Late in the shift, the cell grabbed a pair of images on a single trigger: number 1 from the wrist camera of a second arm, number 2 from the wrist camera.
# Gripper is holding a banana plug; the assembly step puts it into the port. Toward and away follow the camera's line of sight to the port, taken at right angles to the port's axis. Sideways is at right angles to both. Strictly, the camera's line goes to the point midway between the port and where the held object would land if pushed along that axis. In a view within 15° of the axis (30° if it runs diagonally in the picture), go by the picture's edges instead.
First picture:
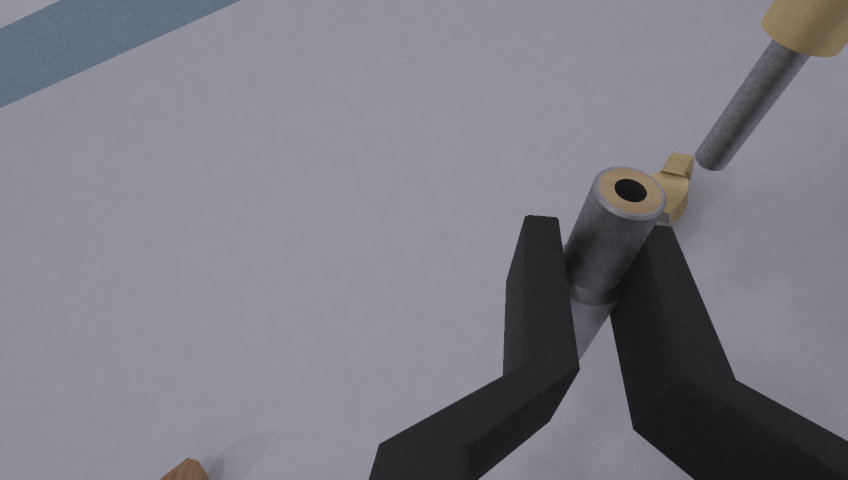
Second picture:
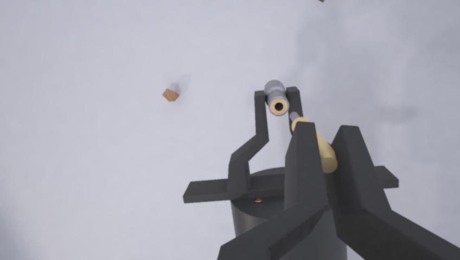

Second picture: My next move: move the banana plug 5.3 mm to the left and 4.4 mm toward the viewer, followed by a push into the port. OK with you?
No. Tilt the banana plug's rear end 4 deg to the left, pivoting on its tip. Then make that move, and push it straight in.
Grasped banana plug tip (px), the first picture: (707,163)
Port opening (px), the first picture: (630,190)
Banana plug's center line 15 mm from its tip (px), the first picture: (781,60)
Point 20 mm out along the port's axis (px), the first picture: (692,71)
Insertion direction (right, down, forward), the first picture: [-0.05, 0.61, 0.79]
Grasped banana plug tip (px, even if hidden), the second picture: (293,115)
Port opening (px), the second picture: (278,106)
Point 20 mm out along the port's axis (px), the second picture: (282,117)
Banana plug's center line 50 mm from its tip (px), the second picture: (320,154)
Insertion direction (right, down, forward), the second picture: [0.09, -0.32, 0.94]
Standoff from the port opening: 9.0 mm
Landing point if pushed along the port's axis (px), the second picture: (291,110)
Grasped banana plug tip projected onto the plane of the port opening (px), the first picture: (677,209)
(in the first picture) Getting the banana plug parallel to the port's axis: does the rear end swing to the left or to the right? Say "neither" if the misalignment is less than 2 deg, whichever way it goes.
Left
